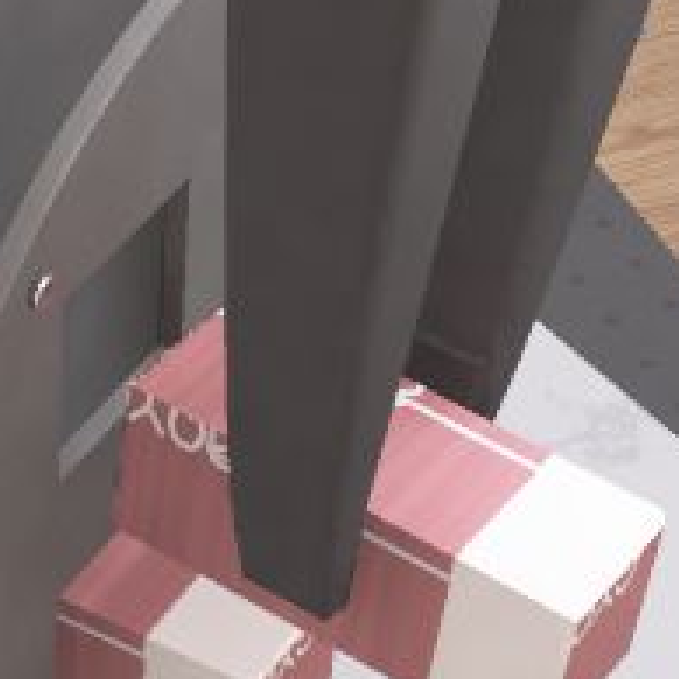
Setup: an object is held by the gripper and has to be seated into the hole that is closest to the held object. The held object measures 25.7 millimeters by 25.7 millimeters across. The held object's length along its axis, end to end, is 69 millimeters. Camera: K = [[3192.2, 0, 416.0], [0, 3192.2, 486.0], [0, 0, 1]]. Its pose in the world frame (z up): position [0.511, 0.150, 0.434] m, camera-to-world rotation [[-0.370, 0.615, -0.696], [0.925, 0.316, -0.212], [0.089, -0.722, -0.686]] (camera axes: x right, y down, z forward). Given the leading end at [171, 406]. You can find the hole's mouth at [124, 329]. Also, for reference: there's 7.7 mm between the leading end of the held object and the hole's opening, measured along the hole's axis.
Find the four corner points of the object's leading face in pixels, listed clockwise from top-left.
[129, 383], [230, 297], [210, 428], [112, 515]

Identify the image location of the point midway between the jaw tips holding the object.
[358, 531]

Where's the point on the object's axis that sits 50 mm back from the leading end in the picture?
[483, 572]

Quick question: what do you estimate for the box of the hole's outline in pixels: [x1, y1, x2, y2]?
[59, 176, 190, 482]

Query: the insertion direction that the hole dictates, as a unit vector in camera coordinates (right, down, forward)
[-0.88, -0.38, 0.29]

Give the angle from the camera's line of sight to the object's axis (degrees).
68 degrees

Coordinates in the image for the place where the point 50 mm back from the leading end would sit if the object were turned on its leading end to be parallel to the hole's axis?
[496, 548]

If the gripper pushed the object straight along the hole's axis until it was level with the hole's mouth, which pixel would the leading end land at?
[123, 385]

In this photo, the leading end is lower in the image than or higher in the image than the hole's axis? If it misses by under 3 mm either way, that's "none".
Lower

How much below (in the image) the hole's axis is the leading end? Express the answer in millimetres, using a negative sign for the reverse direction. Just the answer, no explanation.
+7.1

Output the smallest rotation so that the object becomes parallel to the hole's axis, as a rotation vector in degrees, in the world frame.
[2, 0, 3]

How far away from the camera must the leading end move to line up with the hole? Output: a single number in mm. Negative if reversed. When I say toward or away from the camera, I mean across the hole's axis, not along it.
-7.6

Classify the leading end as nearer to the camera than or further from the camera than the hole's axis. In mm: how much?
Further, 7.6 mm

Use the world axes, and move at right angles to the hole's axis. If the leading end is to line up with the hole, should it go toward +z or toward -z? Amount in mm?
+z, 10.4 mm

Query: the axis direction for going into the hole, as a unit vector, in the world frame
[-0.11, -0.99, 0.00]

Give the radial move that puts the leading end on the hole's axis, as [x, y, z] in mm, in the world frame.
[0.3, 0.0, 10.4]

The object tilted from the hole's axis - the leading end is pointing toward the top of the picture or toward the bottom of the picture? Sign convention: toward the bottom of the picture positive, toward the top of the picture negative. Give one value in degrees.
-4
